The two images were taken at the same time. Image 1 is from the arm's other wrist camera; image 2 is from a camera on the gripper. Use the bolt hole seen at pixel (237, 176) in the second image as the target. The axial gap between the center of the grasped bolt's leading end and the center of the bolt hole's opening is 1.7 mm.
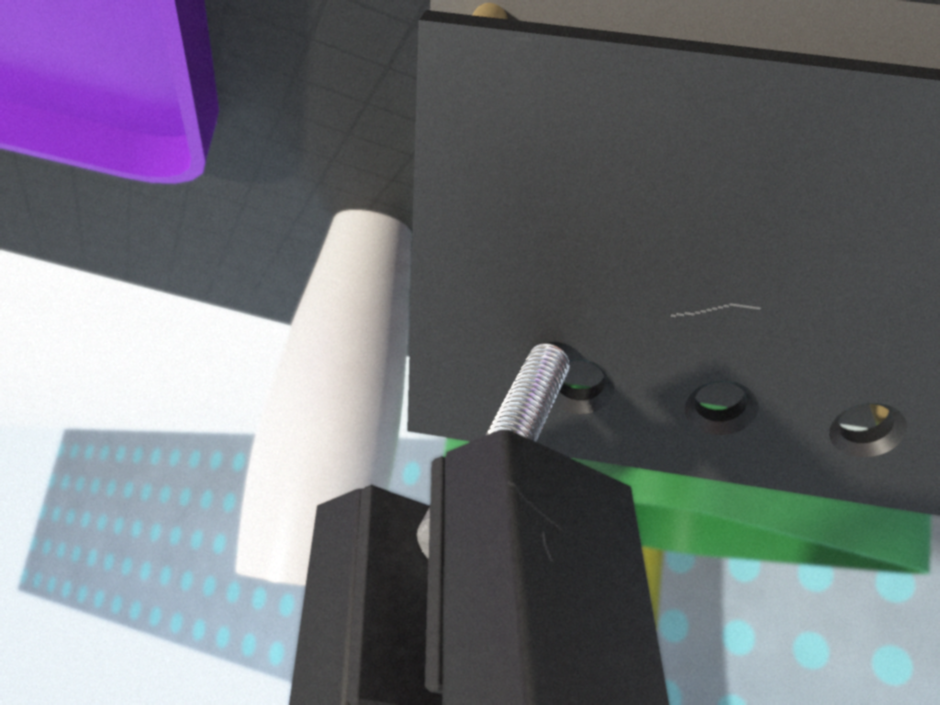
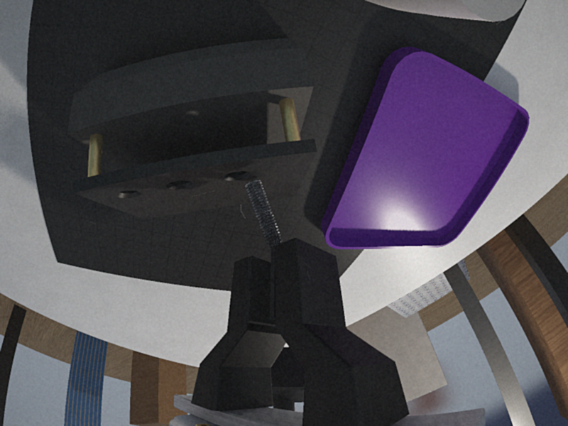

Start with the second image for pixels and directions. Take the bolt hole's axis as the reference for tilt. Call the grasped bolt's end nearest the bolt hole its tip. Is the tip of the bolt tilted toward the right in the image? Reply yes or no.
no
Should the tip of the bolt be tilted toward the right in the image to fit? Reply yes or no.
yes
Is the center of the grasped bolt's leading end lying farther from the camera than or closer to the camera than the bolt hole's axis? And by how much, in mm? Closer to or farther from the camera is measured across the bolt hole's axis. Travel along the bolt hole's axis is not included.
5.1 mm farther
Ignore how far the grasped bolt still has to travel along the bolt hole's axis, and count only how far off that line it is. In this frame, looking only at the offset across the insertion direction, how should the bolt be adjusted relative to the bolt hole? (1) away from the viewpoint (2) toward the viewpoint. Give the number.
2
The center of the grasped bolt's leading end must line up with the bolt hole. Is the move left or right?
Left
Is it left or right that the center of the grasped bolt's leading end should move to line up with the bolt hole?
Left
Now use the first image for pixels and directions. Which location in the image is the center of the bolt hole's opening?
(579, 387)
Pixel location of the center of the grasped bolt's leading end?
(549, 360)
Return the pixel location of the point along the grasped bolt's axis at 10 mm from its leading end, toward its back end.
(528, 404)
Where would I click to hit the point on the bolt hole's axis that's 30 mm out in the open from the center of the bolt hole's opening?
(565, 549)
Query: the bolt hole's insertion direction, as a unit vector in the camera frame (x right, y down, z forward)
[0.16, -0.59, 0.79]
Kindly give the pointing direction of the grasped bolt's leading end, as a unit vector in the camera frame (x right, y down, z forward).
[0.35, -0.56, 0.75]
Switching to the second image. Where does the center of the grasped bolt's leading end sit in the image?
(252, 182)
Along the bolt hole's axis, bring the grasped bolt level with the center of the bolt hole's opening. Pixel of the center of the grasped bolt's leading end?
(252, 178)
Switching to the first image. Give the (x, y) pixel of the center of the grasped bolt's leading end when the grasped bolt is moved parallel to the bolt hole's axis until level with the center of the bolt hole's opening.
(550, 353)
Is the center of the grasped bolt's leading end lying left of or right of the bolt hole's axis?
Left
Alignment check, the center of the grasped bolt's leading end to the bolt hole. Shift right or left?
Right
